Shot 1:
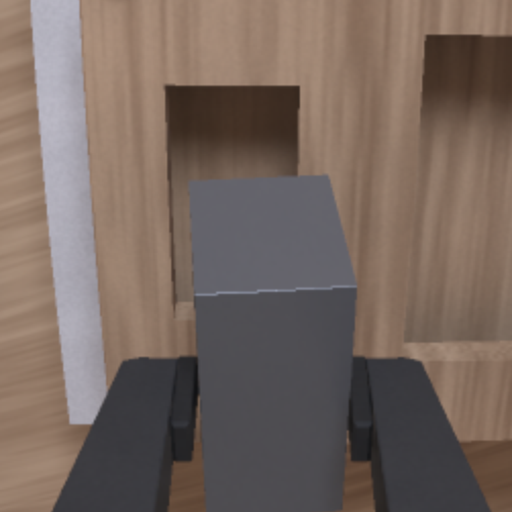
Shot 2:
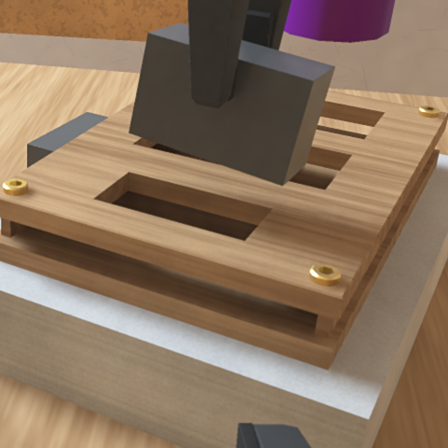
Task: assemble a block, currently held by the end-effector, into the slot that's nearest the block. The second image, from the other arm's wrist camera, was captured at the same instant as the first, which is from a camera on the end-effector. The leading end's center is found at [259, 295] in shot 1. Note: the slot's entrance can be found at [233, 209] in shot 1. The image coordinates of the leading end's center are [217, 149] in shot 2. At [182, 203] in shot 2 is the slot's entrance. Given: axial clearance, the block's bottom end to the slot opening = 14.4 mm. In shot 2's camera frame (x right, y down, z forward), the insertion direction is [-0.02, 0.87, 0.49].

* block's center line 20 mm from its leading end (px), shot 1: [272, 391]
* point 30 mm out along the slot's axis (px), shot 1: [225, 319]
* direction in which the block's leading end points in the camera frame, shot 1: [-0.09, -0.48, 0.87]
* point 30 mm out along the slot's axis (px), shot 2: [192, 86]
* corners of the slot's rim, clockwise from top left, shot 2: [92, 198], [128, 171], [272, 208], [244, 241]
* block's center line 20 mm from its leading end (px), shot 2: [237, 67]
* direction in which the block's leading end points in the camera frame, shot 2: [-0.16, 0.88, 0.46]
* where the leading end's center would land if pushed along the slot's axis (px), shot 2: [211, 203]
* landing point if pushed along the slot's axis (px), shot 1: [260, 244]
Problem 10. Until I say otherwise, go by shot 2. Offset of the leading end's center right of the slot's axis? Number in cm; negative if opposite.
0.70
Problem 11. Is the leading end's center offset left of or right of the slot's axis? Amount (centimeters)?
right, 0.70 cm
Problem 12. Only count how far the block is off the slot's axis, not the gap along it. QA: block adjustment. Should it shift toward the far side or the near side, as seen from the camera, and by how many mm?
Near side, 1.7 mm
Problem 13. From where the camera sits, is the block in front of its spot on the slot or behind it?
behind
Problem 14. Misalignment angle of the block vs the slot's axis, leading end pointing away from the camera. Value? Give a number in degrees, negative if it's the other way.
-2.9
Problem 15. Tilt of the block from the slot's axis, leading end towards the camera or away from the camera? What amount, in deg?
towards, 2.9°
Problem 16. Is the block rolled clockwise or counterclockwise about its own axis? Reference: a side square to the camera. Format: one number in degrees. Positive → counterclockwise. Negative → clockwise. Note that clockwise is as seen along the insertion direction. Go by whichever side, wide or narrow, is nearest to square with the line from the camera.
-16.7
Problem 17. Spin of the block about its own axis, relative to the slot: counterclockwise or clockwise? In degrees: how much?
counterclockwise, 0.4°
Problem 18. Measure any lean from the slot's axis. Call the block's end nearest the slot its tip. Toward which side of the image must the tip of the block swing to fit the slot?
Right
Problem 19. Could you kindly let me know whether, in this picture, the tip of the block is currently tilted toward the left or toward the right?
The tip is tilted toward the left.
